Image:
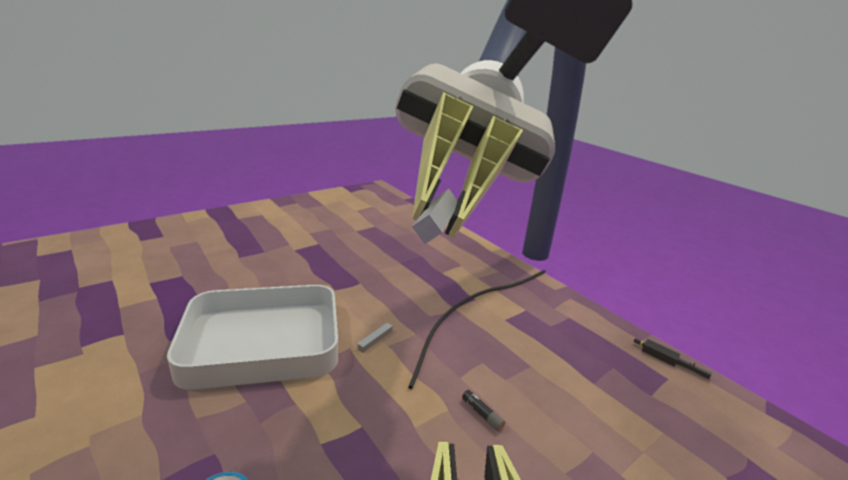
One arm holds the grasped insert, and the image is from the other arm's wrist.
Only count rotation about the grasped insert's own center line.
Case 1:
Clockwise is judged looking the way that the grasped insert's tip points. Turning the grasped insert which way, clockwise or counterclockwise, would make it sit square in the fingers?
clockwise
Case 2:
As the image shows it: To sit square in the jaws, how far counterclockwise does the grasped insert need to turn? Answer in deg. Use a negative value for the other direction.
29
